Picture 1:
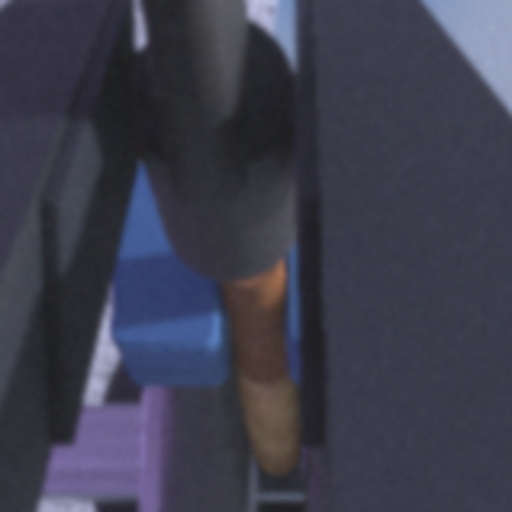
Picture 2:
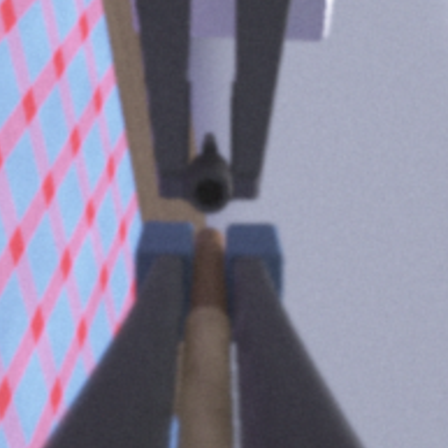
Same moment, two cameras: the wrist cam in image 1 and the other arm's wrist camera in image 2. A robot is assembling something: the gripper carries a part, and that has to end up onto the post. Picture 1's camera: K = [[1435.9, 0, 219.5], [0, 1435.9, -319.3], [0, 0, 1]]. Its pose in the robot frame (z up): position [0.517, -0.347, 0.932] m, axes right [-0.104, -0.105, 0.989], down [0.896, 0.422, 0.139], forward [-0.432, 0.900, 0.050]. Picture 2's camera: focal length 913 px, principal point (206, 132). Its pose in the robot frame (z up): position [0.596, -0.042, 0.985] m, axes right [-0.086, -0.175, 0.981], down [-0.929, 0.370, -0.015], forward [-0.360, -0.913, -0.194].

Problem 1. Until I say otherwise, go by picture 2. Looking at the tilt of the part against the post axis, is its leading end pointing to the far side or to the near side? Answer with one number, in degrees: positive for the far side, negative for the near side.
-1
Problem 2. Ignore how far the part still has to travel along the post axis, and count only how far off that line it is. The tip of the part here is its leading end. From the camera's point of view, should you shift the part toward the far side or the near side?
The far side
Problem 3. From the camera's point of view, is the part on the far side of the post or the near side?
The near side
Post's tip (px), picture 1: (248, 250)
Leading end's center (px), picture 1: (231, 208)
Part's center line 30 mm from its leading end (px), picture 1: (202, 50)
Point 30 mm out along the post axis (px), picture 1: (232, 140)
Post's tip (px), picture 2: (209, 241)
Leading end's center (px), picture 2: (209, 192)
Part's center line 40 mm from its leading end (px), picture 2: (209, 158)
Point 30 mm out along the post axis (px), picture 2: (210, 202)
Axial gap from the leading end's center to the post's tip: 26 mm
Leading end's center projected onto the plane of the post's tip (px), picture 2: (208, 224)
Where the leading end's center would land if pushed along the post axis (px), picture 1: (245, 293)
